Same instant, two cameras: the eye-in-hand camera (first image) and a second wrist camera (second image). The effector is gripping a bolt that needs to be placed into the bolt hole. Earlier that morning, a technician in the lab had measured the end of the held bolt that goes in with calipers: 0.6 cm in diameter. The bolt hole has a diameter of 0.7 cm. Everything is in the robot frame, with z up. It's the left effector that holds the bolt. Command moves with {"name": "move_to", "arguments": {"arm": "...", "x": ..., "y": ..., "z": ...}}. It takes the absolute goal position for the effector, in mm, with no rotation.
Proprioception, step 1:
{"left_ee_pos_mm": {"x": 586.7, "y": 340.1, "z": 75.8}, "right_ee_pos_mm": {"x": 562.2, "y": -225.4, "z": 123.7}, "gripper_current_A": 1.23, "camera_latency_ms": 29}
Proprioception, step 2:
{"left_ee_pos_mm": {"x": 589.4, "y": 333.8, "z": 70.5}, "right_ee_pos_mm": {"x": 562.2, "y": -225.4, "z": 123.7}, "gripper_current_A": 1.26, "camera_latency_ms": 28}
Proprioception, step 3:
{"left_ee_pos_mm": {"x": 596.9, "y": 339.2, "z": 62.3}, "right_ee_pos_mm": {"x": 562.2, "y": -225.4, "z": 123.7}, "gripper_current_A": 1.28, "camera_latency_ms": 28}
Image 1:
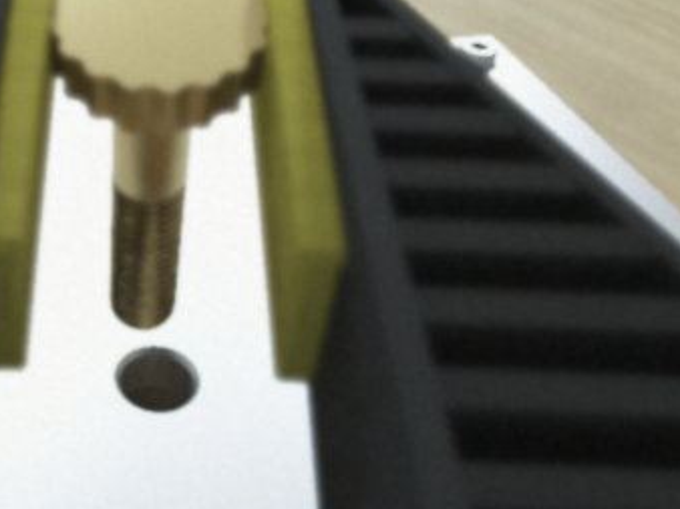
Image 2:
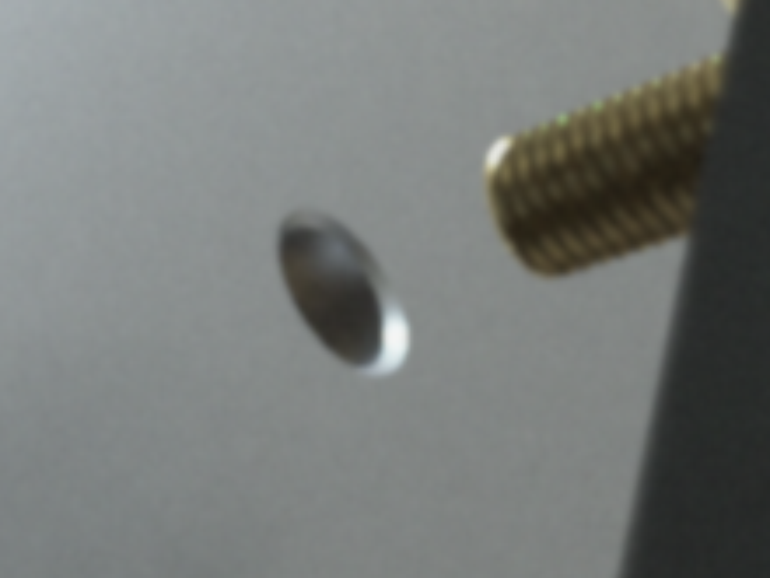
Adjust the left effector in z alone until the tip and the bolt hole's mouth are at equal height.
{"name": "move_to", "arguments": {"arm": "left", "x": 596.9, "y": 339.2, "z": 50.0}}
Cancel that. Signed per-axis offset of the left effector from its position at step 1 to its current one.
{"x": 10.2, "y": -0.9, "z": -13.5}
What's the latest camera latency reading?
28 ms
